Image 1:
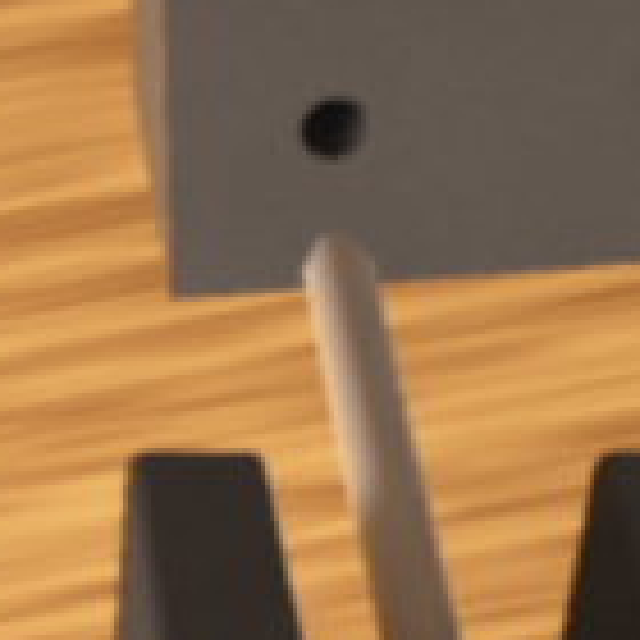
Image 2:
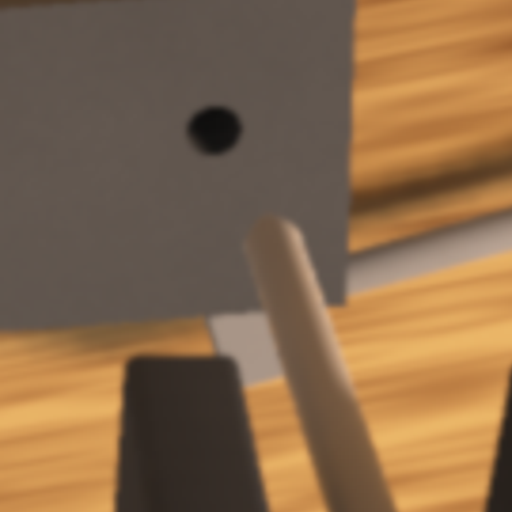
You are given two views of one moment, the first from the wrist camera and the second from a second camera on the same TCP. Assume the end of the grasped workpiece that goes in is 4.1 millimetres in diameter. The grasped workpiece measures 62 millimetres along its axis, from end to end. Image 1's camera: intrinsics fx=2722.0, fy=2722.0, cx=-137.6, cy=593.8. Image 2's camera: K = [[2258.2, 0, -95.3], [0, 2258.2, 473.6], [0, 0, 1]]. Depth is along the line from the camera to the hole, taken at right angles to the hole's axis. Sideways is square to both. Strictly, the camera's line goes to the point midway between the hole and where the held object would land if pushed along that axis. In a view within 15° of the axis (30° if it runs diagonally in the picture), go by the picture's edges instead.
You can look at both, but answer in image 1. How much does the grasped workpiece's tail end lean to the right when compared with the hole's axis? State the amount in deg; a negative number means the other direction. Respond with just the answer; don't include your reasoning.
-2
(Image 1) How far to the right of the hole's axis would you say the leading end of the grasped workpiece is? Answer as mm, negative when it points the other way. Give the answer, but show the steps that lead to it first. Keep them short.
Tip at (333, 248), hole at (334, 128)
Gap along the axis ≈ 16.0 mm
Pushed straight in, it lands at (300, 131)
Its miss has a component of 33.5 px to the left
Scale that way ≈ 15.43 px/mm
Offset = 33.5 / 15.43 = 2.2 mm
Answer: -2.2
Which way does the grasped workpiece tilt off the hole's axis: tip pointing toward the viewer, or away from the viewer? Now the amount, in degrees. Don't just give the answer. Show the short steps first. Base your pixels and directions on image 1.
Tip at (333, 248)
30 mm back along its center line: (400, 554)
If it were straight, that would be at (413, 527)
The difference has a component of 22.8 px away from the viewer
At about 15.22 px/mm, that's 22.8 / 15.22 = 1.5 mm
Its tail end leans asin(1.5 / 30) = 3° that way, so its tip points toward the viewer
Answer: toward, 3 deg
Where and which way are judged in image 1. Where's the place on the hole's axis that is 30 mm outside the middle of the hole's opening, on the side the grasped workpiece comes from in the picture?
(407, 365)
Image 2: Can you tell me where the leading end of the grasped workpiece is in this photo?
(267, 228)
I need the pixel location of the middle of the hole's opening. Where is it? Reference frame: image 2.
(214, 131)
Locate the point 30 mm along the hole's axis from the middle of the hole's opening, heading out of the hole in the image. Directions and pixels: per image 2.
(261, 331)
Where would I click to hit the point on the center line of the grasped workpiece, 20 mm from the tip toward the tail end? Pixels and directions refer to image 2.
(312, 362)
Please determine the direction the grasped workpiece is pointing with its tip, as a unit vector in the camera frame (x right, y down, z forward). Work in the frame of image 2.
[-0.02, -0.54, 0.84]
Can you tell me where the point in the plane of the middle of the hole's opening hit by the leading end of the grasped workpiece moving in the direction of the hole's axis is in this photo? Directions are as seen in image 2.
(242, 129)
